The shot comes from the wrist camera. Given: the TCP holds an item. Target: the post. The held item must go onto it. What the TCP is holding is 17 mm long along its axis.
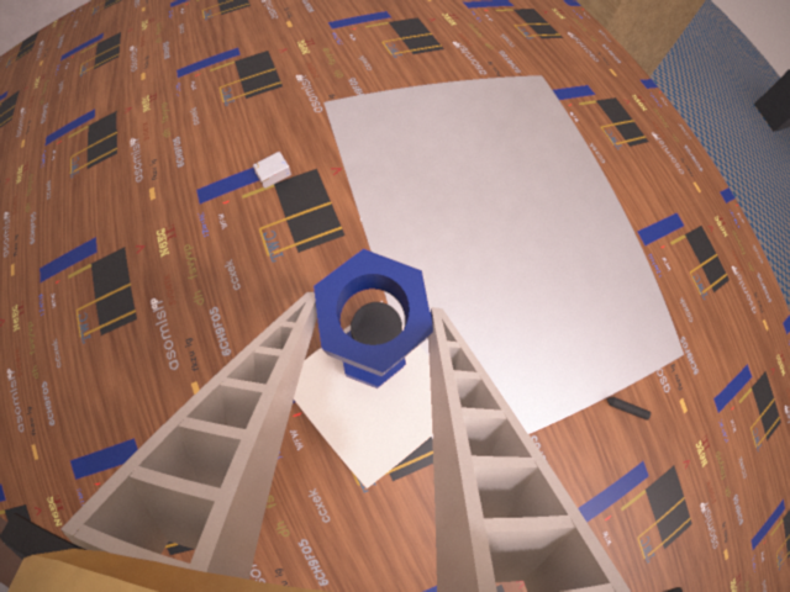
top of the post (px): (377, 326)
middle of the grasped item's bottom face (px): (372, 320)
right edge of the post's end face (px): (401, 326)
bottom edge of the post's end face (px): (376, 350)
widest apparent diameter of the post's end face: 49 px
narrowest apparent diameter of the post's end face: 47 px
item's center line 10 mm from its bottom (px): (372, 313)

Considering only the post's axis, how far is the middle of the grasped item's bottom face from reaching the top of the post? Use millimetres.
Can't tell exactly when looking along the axis: roughly 16 to 32 mm. A look from the side would settle it.
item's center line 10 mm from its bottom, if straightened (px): (373, 312)
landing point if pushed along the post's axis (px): (371, 331)

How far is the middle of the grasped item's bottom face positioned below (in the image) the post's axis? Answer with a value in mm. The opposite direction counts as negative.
2.2

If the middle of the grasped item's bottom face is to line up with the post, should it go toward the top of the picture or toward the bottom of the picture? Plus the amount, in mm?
2.2 mm up

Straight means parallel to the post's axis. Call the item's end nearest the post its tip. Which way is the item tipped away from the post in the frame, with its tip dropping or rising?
rising

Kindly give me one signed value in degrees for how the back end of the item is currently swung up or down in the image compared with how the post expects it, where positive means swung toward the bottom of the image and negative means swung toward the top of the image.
+2°

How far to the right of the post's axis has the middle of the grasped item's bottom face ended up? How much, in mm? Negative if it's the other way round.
-2.1

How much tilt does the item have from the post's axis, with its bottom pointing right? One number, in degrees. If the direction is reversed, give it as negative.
1
